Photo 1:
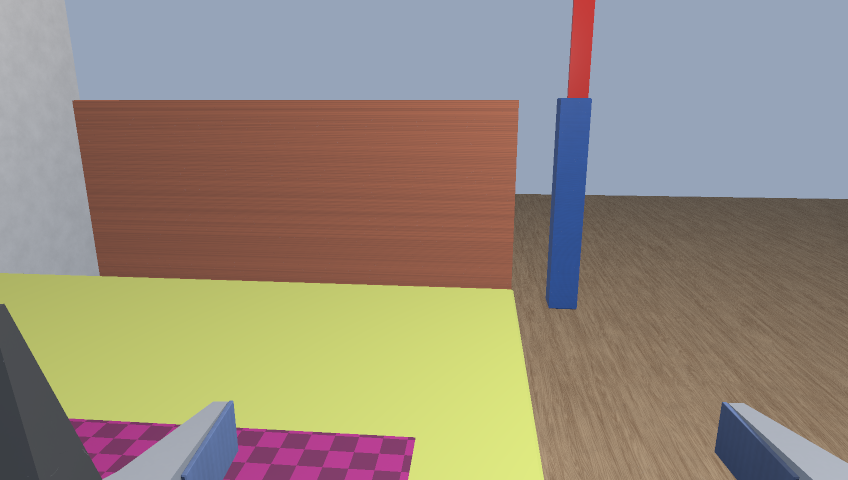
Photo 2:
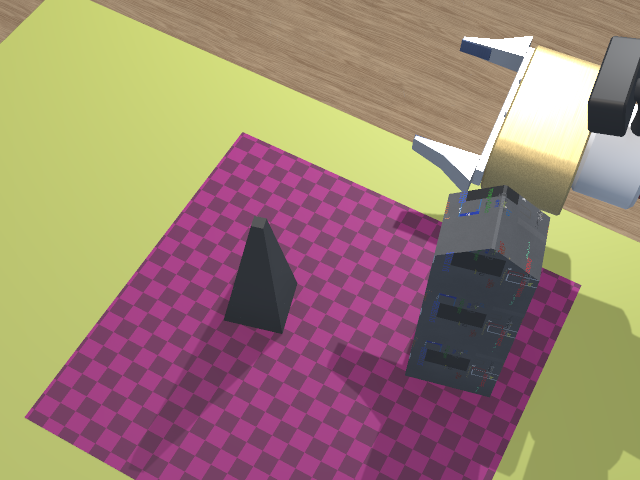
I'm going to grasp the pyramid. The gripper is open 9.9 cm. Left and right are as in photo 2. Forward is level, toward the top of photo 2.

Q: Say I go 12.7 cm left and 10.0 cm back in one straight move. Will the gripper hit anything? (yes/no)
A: yes
